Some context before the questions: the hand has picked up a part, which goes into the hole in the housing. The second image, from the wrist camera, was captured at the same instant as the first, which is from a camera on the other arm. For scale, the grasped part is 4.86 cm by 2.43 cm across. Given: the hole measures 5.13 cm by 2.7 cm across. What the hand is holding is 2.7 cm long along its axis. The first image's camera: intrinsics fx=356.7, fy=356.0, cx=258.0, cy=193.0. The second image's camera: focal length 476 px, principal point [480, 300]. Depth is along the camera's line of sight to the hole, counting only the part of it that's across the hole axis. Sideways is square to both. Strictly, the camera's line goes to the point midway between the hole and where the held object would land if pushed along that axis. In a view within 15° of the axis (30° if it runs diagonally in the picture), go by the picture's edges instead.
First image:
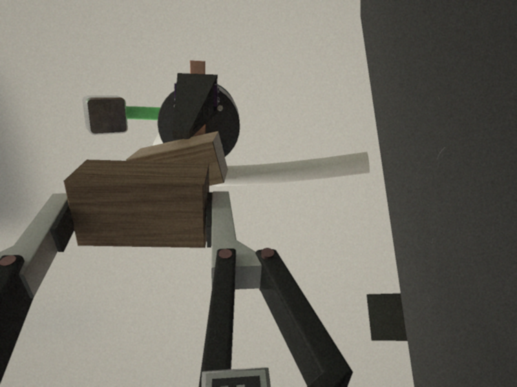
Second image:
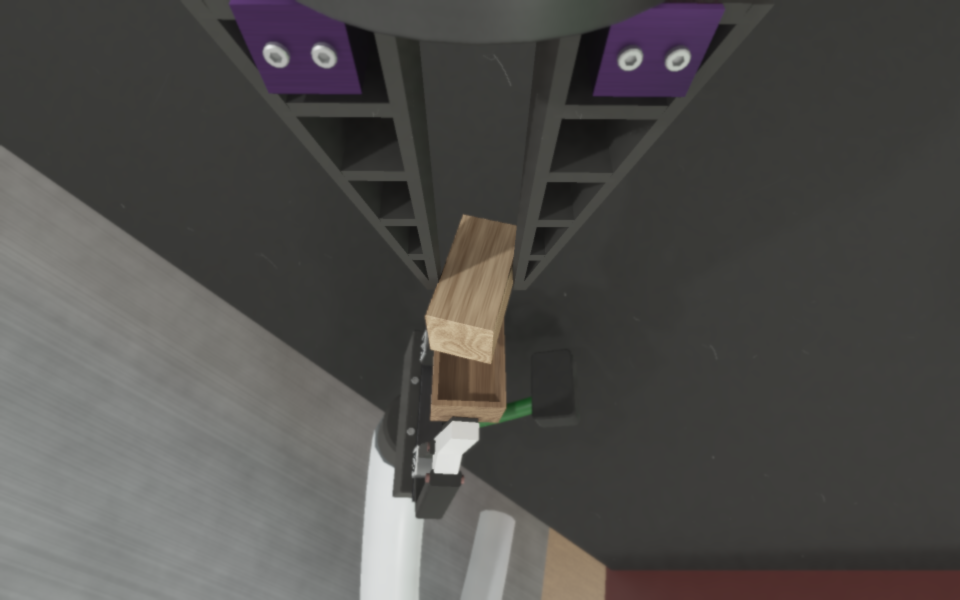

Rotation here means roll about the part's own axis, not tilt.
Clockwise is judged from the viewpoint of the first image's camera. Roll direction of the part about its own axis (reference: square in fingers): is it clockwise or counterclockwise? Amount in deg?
counterclockwise, 15 degrees
